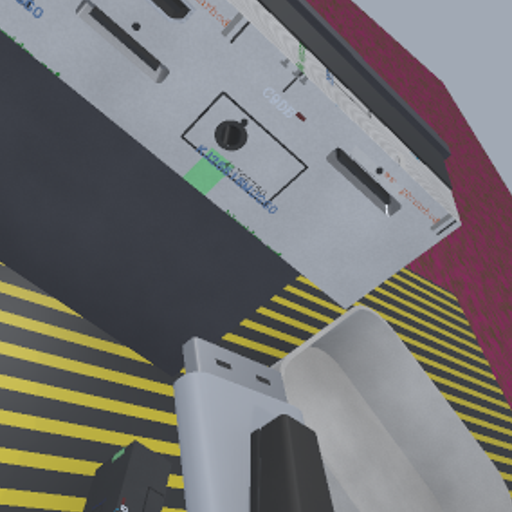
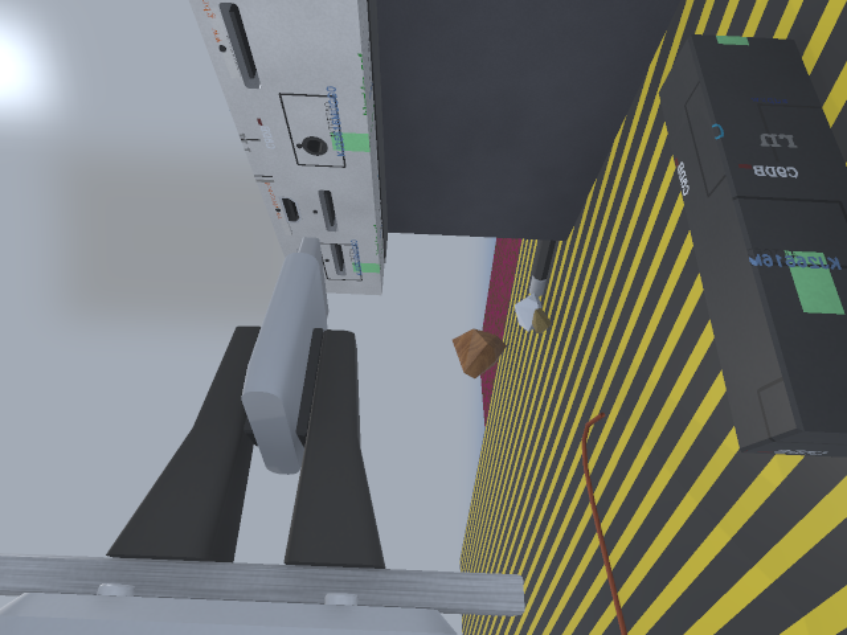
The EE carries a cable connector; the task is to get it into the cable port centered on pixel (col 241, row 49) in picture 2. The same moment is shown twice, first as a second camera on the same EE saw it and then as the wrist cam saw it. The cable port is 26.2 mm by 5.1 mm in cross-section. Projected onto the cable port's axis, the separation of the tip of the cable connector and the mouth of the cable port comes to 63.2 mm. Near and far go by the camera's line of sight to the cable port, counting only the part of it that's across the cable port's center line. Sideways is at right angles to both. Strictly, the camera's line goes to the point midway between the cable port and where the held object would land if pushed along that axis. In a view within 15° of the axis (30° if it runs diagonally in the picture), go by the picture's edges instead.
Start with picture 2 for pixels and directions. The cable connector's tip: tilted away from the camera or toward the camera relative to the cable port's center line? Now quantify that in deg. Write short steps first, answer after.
If it were straight, the cable connector would be seen about 60° from end-on
It's seen about 43° from end-on
Its rear end leans 60 - 43 = 17° toward the camera, so its tip points away from the camera
=> 17 degrees away
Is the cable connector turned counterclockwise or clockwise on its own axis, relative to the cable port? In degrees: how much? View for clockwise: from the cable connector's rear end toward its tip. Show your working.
Across its tip, its midline runs from (307, 276) to (324, 277)
Matched to the cable port, that would run from (307, 276) to (324, 277)
So it's rolled about 0°
=> 0 degrees
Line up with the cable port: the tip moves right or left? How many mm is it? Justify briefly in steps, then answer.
Tip at (316, 277), cable port at (241, 49)
Gap along the axis ≈ 63.2 mm
Pushed straight in, it lands at (342, 103)
Its miss has a component of 110.8 px right
Scale that way ≈ 3.6 px/mm
Offset = 110.8 / 3.6 = 30.8 mm
=> 30.8 mm left
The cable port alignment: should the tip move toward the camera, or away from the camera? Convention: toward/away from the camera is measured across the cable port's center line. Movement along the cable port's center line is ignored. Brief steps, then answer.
Picture 2: tip at (316, 277), cable port at (241, 49)
Picture 1: tip at (233, 359), cable port at (364, 182)
Let g be the gap along the axis, d the offset away from picture 2's camera, and s the offset to the right in picture 2
s ≈ 30.8 mm
In picture 2 it looks 42.3 mm out along the axis: 0.64 g + 0.76 d - 0.11 s = 42.3
In picture 1 it looks 32.7 mm out along the axis: 0.49 g - 0.84 d + 0.23 s = 32.7
Solving: g = 63.6 mm, d = 6.6 mm
=> toward
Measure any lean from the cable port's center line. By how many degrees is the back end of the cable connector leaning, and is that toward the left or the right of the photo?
6°, toward the left.
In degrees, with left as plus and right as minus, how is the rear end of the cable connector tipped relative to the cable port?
+6°
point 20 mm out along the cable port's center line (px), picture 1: (369, 222)
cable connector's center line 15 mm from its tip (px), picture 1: (244, 421)
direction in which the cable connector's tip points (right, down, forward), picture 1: [-0.15, -0.76, 0.64]
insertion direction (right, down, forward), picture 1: [0.08, -0.62, 0.78]
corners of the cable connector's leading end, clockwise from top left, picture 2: (301, 236), (319, 237), (329, 312), (313, 312)
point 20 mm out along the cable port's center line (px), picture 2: (226, 98)
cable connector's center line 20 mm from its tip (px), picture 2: (300, 334)
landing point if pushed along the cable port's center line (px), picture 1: (252, 204)
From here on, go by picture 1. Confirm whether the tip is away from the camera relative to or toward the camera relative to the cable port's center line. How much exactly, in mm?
6.6 mm away
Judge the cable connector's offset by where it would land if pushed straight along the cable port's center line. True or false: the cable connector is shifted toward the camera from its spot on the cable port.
False
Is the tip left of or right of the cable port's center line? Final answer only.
left
